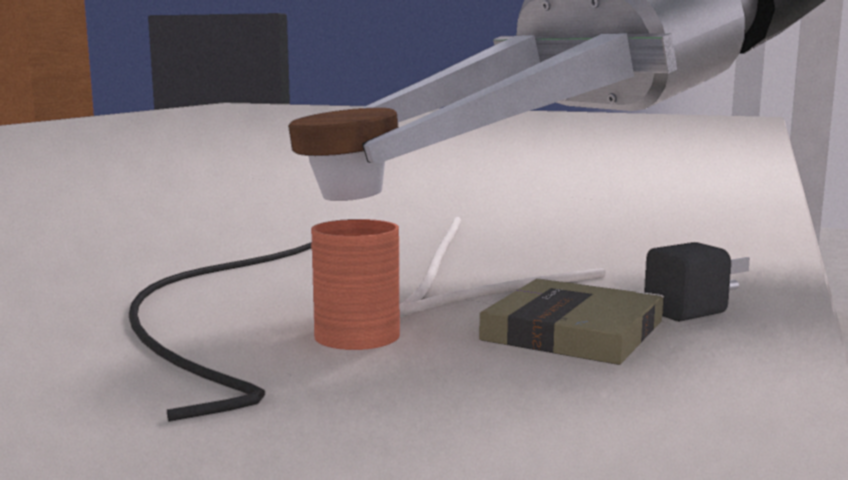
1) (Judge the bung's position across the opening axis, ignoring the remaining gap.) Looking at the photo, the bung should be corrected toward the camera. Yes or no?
Yes

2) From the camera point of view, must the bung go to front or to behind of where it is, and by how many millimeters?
To front, 19.3 mm

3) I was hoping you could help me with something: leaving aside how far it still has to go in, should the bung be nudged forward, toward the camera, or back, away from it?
forward

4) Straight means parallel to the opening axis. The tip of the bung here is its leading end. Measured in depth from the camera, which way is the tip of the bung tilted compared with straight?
Away from the camera

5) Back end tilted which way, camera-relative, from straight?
Toward the camera.

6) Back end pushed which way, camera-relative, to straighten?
Away from the camera.

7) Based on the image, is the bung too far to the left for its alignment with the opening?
Yes

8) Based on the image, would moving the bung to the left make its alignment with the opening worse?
Yes

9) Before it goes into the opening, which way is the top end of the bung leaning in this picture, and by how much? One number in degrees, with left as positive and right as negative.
6°
